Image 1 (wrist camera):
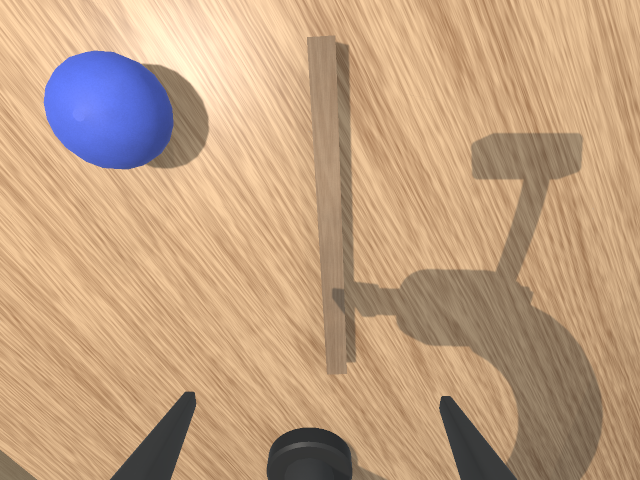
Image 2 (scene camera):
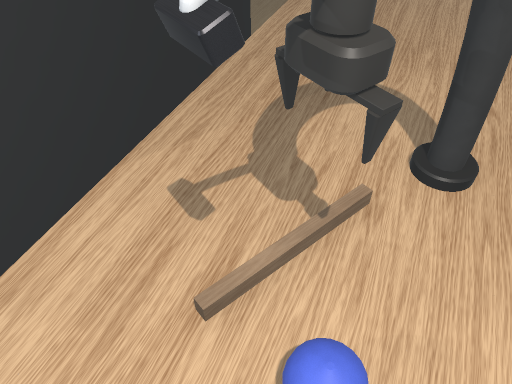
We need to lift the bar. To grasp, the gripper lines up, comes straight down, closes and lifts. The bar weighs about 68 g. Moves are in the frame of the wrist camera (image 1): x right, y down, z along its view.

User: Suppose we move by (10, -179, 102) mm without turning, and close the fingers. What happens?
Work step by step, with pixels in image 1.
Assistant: Open fingertips: (261, 69) and (404, 71)
Their height above the table: 10 mm
Way in: clear.
The fingers overlap it by 14 mm from their tips.
Width at the pads: 17 mm
Once gripped, the pads press on it head-on.
Weight: about 68 g
Center of mass: (330, 229), 114 mm horizontally from the middle of where it's gripped
The pads can hold that.
Answer: It's held firmly, and lifts cleanly.

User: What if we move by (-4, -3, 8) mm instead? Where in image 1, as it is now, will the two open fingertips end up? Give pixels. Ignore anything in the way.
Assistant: (192, 381) and (424, 385)

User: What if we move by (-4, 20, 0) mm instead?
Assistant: (186, 448) and (430, 453)

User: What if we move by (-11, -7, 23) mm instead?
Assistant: (189, 361) and (399, 364)
